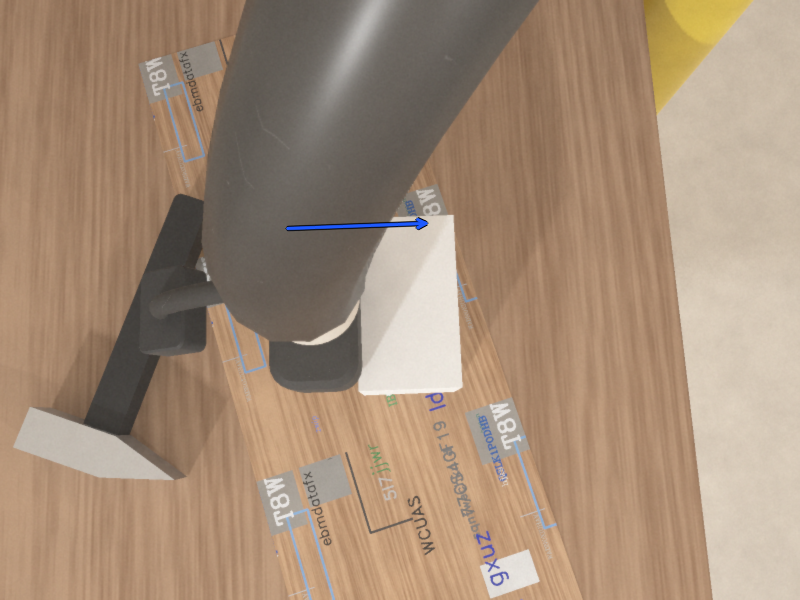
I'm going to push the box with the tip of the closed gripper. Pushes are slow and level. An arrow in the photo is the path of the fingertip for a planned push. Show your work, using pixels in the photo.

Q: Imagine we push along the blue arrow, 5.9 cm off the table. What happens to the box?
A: Center of mass: [406, 309]
Path: [287, 228] to [425, 223]
Looking along the push, its line passes 6.0 cm left of the center of mass.
Pushing on the left turns it clockwise.
Answer: It slides, and turns clockwise by about 35° (seen from above).
